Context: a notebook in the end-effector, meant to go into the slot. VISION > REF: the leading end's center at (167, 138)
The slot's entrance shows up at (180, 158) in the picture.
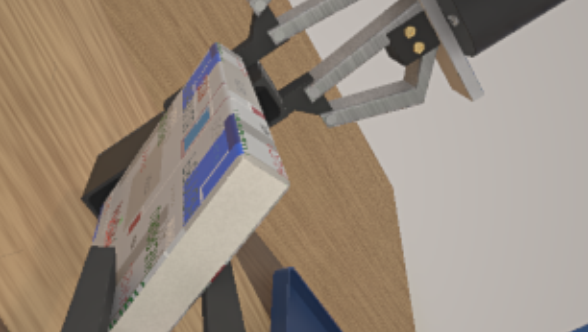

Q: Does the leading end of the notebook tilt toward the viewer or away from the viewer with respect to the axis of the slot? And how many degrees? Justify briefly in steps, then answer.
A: If it were straight, the notebook would be seen about 20° from end-on
It's seen about 21° from end-on
Its back end leans 21 - 20 = 1° away from the viewer, so its leading end points toward the viewer
Answer: 1 degree toward
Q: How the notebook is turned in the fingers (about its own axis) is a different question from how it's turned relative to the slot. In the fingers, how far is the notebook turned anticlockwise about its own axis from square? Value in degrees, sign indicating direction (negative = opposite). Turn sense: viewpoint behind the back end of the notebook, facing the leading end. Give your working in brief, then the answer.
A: Across its leading end, its midline runs from (155, 131) to (179, 146)
Square in the fingers, that would run from (153, 138) to (181, 139)
So it's rolled about 31° clockwise
Answer: -31
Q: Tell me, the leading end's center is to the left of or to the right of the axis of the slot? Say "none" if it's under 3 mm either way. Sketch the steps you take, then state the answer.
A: Leading end at (167, 138), slot at (180, 158)
Gap along the axis ≈ 0.5 mm
Pushed straight in, it lands at (167, 138)
Its miss has a component of 14.7 px to the left
Scale that way ≈ 2.4 px/mm
Offset = 14.7 / 2.4 = 6.1 mm
Answer: left
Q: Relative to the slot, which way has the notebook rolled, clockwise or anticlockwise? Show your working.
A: Across its leading end, its midline runs from (155, 131) to (179, 146)
Matched to the slot, that would run from (159, 127) to (175, 149)
So it's rolled about 21° anticlockwise
Answer: anticlockwise
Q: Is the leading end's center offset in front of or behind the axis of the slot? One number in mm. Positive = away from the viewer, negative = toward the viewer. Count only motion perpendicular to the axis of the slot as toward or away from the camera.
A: -8.5
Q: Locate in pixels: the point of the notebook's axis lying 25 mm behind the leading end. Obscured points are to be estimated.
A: (165, 162)
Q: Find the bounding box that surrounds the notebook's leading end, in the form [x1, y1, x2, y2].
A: [102, 42, 241, 222]
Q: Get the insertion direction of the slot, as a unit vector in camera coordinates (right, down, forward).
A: [0.04, -0.42, 0.91]
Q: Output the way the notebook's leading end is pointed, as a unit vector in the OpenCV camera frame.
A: [0.02, -0.43, 0.90]
